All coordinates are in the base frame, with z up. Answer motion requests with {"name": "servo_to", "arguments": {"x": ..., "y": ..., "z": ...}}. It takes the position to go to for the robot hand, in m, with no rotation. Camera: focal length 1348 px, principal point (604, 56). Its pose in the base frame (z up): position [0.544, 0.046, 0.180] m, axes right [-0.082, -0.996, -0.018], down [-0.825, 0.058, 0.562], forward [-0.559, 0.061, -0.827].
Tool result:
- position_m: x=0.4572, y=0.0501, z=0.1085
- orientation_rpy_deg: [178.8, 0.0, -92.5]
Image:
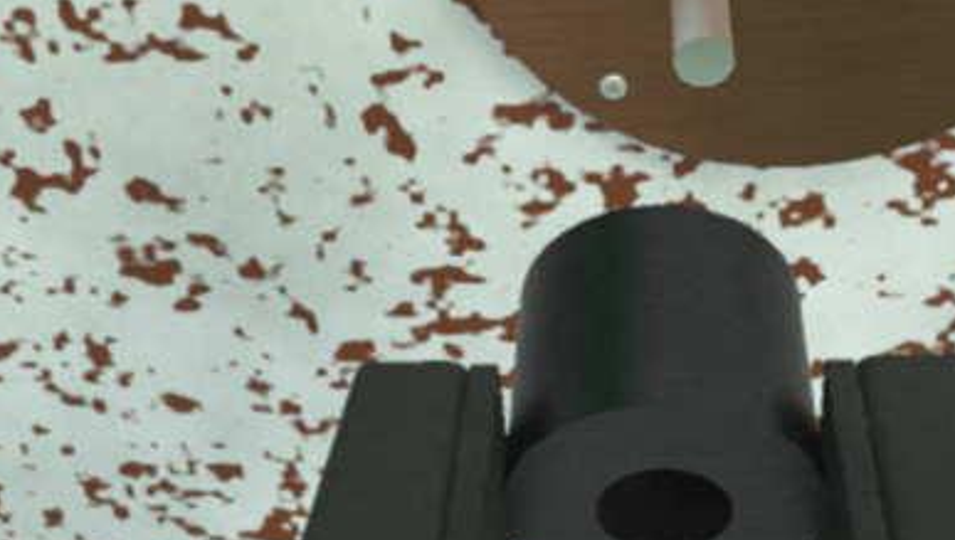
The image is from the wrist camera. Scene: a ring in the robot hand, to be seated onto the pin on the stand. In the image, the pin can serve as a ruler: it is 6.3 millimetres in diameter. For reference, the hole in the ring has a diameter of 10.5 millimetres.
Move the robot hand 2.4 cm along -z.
{"name": "servo_to", "arguments": {"x": 0.4572, "y": 0.0501, "z": 0.0845}}
